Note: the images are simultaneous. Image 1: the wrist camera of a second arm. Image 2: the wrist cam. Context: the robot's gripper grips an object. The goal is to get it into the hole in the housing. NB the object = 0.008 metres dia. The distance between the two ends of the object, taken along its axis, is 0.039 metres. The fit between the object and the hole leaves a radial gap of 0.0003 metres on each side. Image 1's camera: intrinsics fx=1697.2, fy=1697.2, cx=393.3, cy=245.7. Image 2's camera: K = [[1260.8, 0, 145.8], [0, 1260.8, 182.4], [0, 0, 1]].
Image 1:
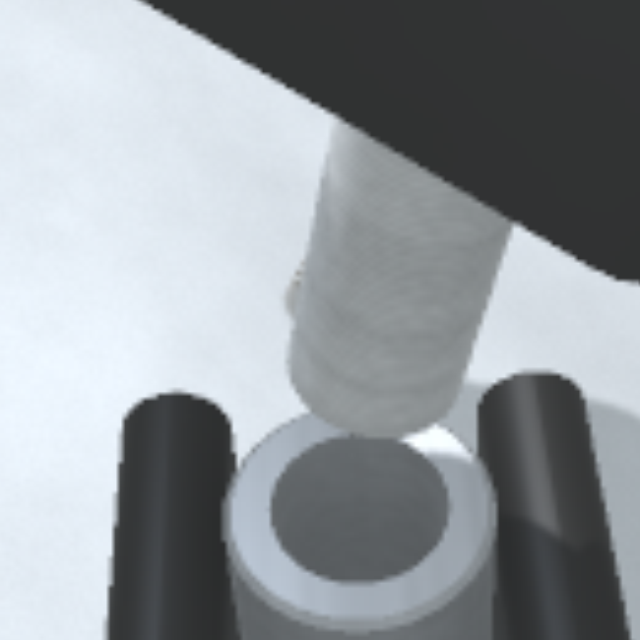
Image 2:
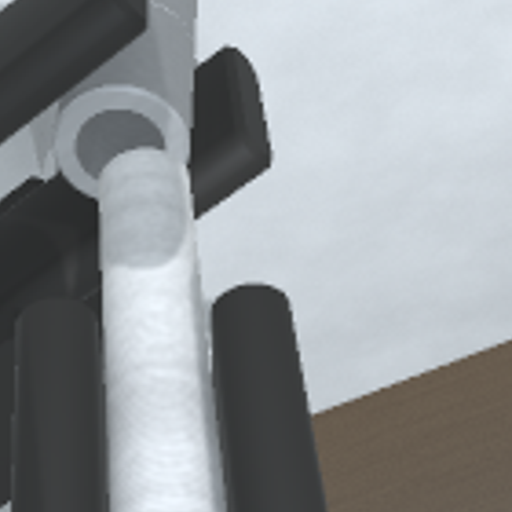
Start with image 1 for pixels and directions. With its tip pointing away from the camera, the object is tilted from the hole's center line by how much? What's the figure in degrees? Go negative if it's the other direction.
1
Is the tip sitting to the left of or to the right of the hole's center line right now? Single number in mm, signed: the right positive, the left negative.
1
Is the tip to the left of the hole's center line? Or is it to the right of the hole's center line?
Right
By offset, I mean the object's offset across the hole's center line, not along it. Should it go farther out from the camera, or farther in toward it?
Farther in toward the camera, 3 mm.
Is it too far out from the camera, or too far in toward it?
Too far out from the camera, 3 mm.
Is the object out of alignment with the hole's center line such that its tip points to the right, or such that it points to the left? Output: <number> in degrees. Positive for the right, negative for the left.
-11
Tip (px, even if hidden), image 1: [370, 382]
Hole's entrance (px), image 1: [359, 506]
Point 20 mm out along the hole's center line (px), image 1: [342, 206]
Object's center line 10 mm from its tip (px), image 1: [408, 233]
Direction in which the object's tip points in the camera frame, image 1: [-0.17, 0.67, 0.72]
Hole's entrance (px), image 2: [120, 148]
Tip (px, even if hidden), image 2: [143, 174]
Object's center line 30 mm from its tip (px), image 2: [163, 455]
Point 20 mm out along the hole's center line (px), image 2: [102, 279]
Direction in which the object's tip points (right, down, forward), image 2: [-0.05, -0.66, 0.75]
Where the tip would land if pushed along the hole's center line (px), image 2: [147, 139]
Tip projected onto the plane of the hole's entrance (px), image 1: [374, 460]
